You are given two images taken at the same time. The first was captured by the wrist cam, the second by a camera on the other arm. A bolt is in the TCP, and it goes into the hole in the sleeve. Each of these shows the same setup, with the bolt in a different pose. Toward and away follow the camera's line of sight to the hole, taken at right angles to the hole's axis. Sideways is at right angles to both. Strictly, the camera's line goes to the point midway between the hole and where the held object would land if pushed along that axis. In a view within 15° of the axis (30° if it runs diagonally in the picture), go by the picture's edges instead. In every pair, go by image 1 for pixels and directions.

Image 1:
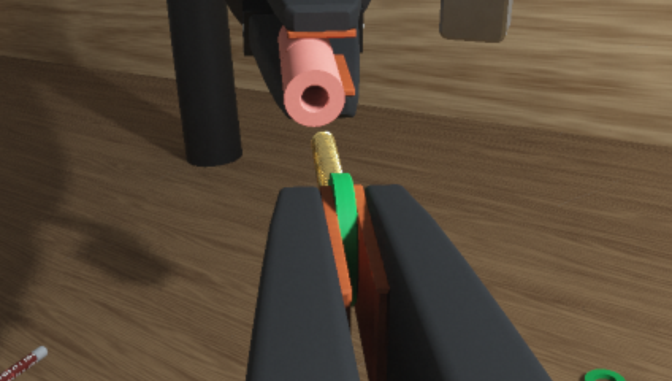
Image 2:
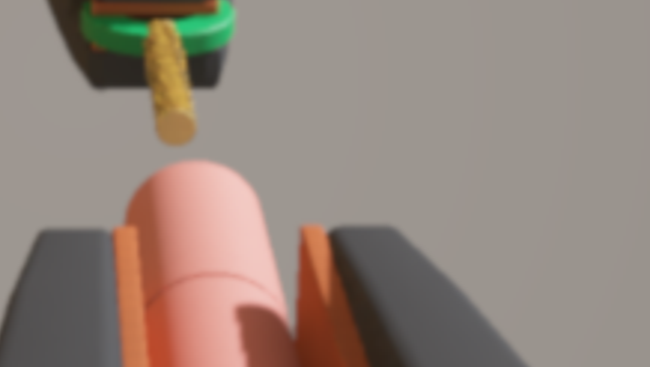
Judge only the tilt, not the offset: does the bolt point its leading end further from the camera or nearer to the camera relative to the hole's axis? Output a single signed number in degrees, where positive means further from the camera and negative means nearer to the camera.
0
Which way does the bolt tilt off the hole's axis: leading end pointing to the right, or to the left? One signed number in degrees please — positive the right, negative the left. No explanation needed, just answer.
0
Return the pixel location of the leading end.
(322, 141)
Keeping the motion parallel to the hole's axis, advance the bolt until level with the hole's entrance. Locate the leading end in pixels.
(314, 98)
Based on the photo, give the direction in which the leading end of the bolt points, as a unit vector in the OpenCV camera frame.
[0.00, -0.39, 0.92]
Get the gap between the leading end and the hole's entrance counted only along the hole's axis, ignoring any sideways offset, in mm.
24.5 mm

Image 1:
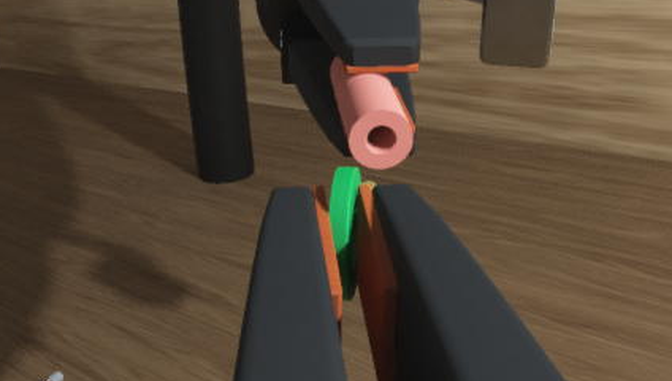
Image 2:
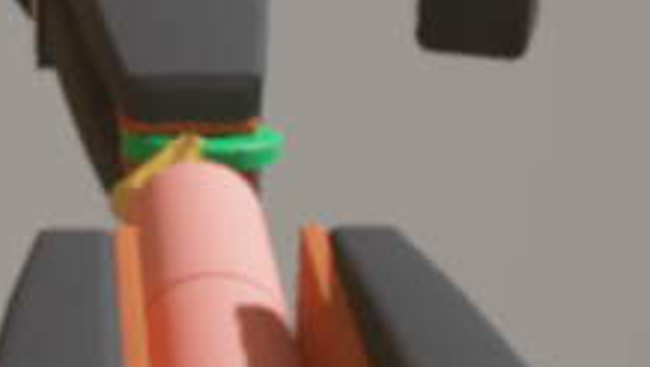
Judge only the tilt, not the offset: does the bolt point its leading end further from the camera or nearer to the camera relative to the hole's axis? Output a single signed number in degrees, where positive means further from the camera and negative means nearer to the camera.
20
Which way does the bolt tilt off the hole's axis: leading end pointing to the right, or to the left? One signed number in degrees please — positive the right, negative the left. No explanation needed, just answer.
7
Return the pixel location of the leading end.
(368, 192)
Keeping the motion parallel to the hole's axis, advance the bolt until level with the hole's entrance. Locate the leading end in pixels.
(360, 165)
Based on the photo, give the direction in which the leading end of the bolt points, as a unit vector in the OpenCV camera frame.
[0.23, -0.09, 0.97]
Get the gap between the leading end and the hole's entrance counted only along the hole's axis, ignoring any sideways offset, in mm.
13.4 mm

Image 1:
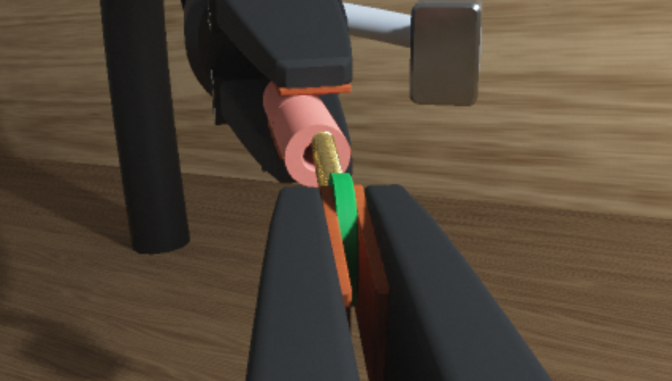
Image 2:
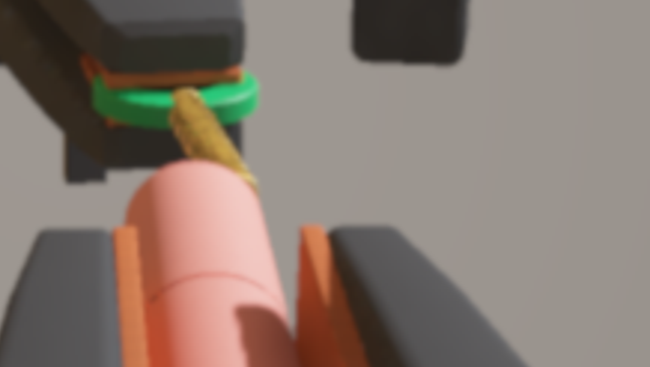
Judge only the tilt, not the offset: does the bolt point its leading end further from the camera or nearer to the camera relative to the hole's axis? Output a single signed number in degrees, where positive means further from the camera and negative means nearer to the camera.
-3
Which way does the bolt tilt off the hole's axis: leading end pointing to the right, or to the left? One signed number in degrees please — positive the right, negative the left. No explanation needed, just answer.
7
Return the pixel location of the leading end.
(322, 141)
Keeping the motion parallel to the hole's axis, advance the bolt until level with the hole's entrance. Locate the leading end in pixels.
(318, 133)
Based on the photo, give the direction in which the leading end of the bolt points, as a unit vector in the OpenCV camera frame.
[0.00, -0.39, 0.92]
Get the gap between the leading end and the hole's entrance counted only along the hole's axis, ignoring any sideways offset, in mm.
6.1 mm

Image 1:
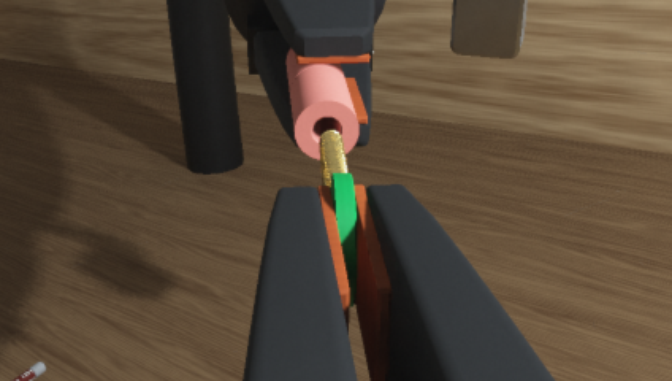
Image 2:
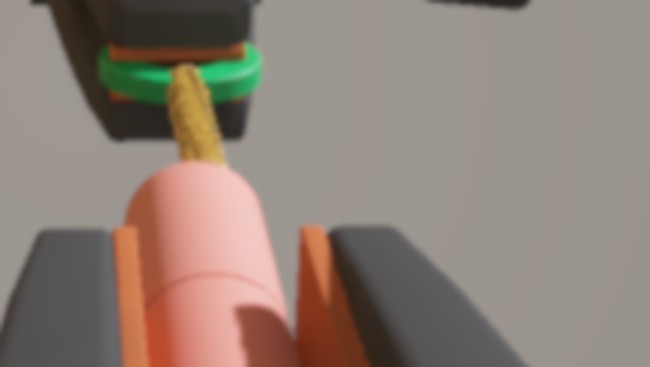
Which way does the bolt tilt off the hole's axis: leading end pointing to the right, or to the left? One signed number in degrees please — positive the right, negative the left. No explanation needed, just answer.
2
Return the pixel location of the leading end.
(330, 140)
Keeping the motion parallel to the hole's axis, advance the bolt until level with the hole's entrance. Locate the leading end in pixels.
(326, 120)
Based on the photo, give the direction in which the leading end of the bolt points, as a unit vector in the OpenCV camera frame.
[0.04, -0.39, 0.92]
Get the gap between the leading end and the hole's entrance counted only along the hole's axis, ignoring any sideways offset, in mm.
10.8 mm
